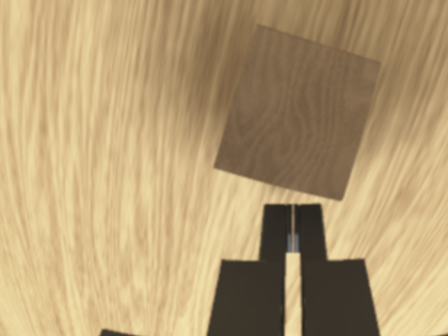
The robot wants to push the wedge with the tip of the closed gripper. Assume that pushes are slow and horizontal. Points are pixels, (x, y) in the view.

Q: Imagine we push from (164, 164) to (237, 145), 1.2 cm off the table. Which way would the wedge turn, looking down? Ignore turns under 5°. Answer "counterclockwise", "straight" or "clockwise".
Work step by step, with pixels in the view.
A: In the view, it goes mostly right.
The center of mass is at (294, 125).
The push's line passes through the center of mass.
Pushing right, through the center of mass, slides it with almost no turn.
Answer: straight
